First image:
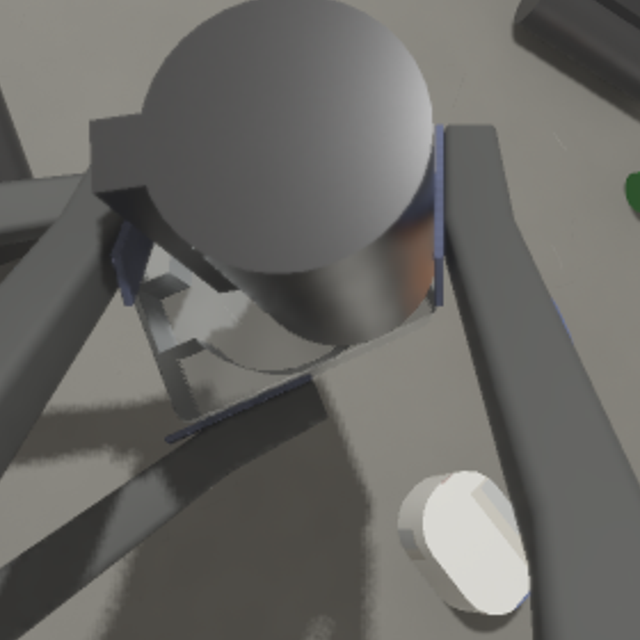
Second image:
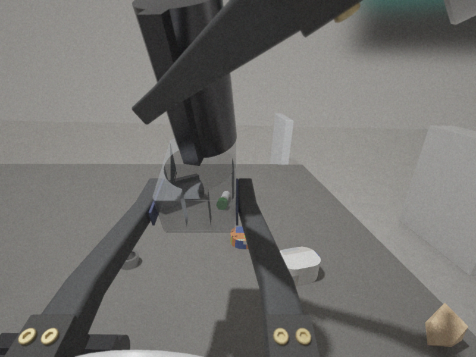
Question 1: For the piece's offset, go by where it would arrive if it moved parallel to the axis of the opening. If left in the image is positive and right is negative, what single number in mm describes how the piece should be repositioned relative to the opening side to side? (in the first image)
+16 mm
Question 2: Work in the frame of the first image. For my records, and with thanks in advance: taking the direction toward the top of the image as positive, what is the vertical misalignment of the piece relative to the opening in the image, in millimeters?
+2 mm
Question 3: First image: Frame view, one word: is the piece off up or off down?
up
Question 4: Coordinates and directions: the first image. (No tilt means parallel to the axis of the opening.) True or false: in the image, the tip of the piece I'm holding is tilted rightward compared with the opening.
True
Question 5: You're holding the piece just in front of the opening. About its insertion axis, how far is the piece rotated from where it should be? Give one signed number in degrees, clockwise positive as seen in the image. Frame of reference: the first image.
+15.4°
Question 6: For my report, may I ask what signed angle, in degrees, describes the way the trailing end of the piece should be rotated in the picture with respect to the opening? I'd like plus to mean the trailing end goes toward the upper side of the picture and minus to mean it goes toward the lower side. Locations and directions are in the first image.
-3.4°
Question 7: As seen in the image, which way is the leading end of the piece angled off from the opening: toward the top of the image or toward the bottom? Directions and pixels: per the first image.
bottom
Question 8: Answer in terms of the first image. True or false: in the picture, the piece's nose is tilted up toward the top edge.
False
